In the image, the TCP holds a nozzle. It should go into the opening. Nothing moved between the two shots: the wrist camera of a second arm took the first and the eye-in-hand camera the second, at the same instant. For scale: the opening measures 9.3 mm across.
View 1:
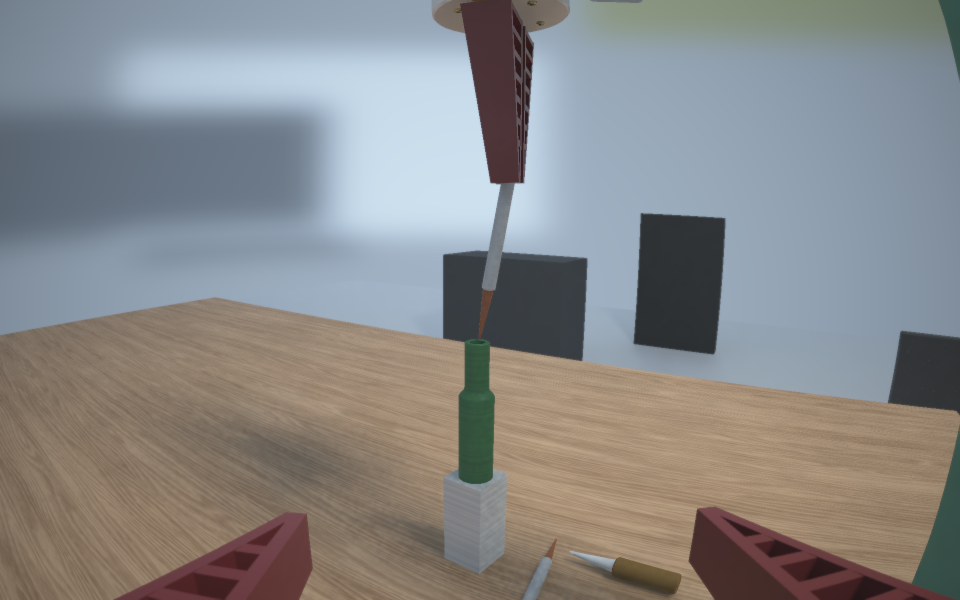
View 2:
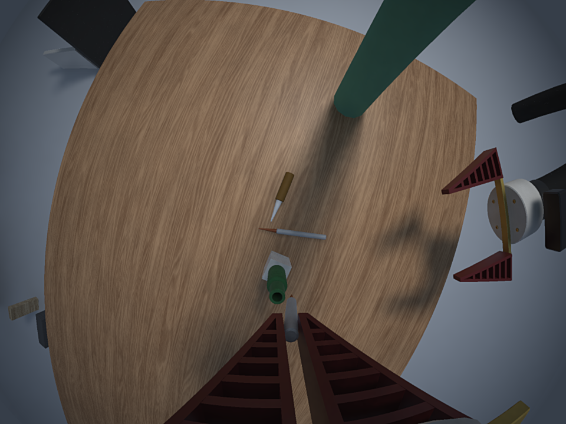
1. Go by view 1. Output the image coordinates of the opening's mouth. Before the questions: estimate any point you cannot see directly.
(477, 342)

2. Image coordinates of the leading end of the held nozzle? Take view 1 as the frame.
(479, 338)

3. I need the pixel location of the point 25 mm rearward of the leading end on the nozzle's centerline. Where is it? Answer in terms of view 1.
(487, 293)

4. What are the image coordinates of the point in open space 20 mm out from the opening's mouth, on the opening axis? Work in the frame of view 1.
(477, 307)

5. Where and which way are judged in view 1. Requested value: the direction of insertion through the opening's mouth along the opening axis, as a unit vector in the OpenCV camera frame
[-0.01, 0.99, 0.17]

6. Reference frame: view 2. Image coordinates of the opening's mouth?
(277, 297)

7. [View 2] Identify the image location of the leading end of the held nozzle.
(291, 295)

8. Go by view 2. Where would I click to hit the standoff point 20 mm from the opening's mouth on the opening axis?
(277, 305)

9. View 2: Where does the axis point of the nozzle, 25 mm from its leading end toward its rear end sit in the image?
(291, 301)

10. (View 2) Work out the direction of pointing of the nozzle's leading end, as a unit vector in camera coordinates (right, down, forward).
[0.06, 0.14, 0.99]

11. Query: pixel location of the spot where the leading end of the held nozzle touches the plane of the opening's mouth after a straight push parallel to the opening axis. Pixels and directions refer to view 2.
(291, 292)

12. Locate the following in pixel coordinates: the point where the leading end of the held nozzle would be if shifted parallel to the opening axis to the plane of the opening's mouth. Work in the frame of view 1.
(479, 347)

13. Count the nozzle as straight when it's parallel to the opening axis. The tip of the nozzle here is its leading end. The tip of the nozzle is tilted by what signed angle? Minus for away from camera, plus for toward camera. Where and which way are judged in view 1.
+2°

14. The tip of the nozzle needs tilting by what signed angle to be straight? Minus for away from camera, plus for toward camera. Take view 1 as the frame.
-2°

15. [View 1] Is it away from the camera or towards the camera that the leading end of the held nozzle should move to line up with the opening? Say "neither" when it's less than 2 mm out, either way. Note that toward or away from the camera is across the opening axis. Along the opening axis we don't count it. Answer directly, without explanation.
away

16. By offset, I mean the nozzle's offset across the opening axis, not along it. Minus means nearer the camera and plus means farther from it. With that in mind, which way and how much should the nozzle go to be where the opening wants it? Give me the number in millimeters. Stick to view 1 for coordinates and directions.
+12.9 mm

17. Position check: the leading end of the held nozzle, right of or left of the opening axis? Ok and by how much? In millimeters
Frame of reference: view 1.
1.1 mm right

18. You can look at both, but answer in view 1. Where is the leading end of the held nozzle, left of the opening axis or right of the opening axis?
right

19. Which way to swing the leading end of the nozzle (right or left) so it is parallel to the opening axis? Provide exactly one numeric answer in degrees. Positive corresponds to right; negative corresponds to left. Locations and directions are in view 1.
9

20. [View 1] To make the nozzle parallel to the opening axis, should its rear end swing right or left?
left

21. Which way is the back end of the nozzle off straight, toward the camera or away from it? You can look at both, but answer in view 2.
Toward the camera, by 9°.

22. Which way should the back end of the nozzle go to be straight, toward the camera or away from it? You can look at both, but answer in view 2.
Away from the camera, by 9°.

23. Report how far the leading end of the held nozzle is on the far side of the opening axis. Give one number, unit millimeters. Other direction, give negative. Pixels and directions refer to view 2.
-2.6

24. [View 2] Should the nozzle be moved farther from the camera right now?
Yes
